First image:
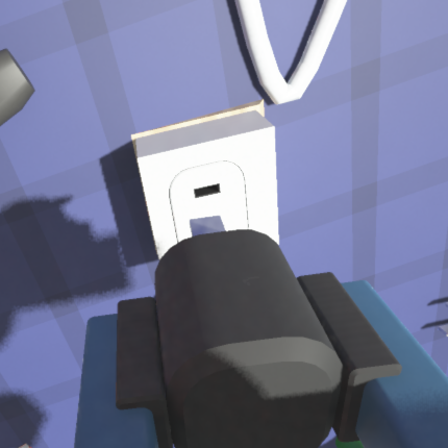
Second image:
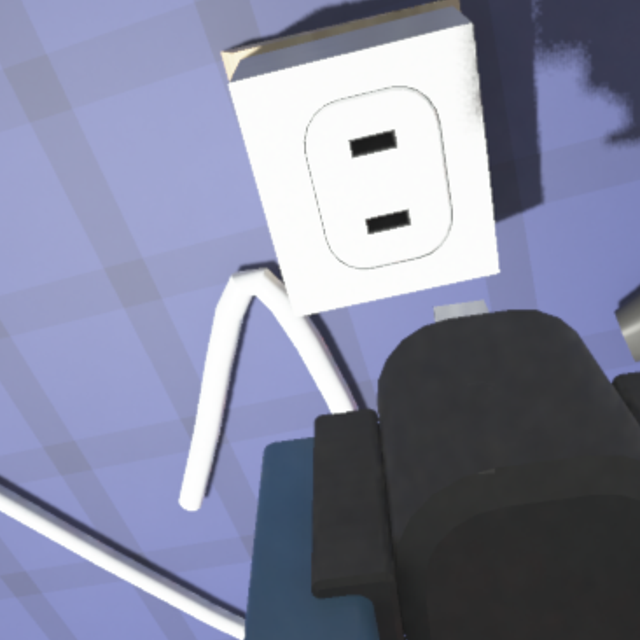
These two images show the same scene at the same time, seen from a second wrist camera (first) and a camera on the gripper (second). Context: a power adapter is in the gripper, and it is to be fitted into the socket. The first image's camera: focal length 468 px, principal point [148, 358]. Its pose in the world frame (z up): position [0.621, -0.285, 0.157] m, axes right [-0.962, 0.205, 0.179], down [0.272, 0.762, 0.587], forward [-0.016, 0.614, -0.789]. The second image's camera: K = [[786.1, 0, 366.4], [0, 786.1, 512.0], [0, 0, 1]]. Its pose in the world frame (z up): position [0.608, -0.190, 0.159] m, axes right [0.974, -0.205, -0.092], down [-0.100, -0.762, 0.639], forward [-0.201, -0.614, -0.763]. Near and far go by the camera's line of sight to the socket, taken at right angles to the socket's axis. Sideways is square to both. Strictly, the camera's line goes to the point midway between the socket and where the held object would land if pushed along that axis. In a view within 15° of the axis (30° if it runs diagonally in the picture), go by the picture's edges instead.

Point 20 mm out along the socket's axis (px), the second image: [388, 224]
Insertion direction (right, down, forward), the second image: [-0.04, -0.62, 0.78]
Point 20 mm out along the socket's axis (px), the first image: [220, 240]
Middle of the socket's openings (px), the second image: [380, 184]
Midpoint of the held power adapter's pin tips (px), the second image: [461, 354]
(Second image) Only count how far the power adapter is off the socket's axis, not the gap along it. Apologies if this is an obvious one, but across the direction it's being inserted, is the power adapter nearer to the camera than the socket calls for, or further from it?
further
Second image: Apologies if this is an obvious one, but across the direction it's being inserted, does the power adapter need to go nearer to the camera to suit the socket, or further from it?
nearer
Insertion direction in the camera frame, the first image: [-0.04, -0.62, 0.78]
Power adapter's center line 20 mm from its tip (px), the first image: [221, 301]
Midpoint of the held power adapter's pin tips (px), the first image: [205, 247]
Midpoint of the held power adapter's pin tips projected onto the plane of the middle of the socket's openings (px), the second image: [426, 238]
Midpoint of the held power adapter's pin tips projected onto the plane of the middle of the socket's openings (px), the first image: [184, 181]
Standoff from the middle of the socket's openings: 44 mm
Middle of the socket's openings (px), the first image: [209, 211]
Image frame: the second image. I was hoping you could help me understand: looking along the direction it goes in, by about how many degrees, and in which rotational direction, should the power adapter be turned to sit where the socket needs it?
4° counterclockwise
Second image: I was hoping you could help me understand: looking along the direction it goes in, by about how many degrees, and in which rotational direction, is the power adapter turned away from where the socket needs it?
4° clockwise
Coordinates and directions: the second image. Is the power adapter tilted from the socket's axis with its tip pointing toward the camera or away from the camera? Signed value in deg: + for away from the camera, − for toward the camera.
3
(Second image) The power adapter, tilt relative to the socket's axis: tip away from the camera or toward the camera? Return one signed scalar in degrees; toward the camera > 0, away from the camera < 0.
-3
